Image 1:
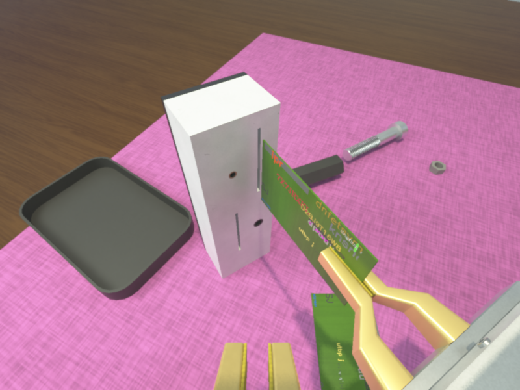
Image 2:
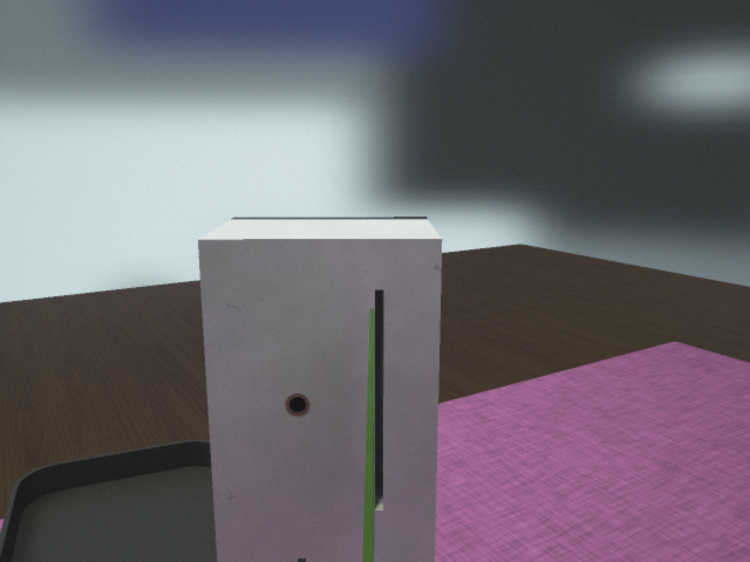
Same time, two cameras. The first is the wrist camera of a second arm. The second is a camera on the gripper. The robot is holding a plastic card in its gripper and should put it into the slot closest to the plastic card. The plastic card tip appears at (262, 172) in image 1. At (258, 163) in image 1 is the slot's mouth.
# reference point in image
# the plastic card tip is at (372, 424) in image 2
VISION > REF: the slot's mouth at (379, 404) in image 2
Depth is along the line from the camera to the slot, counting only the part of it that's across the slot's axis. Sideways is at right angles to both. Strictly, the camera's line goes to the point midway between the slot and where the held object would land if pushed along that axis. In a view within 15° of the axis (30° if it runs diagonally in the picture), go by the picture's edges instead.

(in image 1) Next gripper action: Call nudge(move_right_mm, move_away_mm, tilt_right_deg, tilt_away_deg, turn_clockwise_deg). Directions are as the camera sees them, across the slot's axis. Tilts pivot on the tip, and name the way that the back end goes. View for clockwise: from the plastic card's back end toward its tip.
nudge(2.4, -0.9, 1, 0, 0)

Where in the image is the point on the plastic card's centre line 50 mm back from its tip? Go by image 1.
(311, 230)

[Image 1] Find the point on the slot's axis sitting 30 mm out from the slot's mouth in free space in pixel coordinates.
(286, 194)

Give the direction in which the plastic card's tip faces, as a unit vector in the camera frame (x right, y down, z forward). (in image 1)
[-0.53, -0.67, 0.53]

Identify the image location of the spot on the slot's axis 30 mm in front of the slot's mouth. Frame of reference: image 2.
(382, 469)

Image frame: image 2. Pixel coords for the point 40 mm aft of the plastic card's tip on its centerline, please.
(371, 532)

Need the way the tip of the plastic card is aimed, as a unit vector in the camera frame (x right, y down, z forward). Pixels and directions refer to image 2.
[0.00, -0.22, 0.97]

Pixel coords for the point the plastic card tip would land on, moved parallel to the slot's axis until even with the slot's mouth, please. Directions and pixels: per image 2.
(371, 412)

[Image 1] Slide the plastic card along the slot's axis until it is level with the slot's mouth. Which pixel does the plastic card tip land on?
(256, 166)

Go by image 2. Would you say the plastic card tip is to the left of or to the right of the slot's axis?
left
